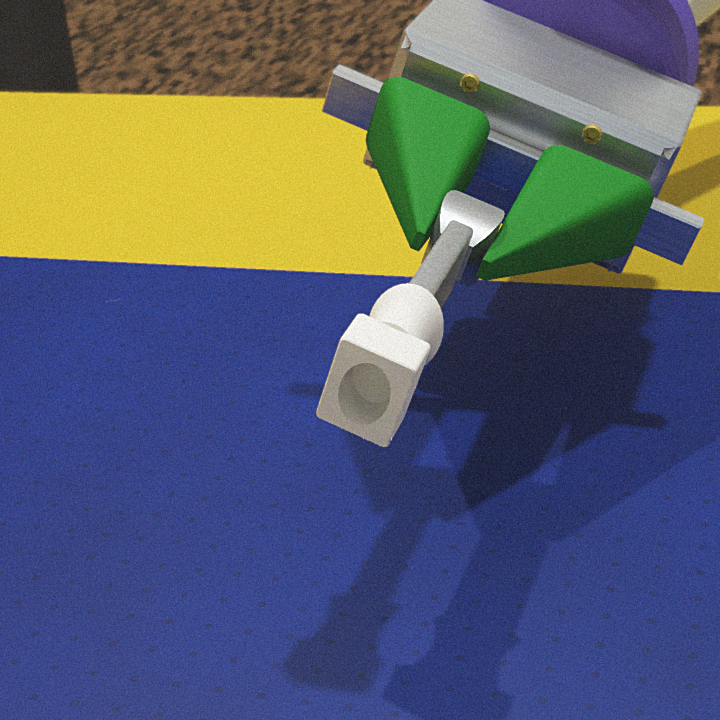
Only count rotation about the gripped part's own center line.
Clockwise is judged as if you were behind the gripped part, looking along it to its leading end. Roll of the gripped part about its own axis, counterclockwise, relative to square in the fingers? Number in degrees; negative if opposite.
0
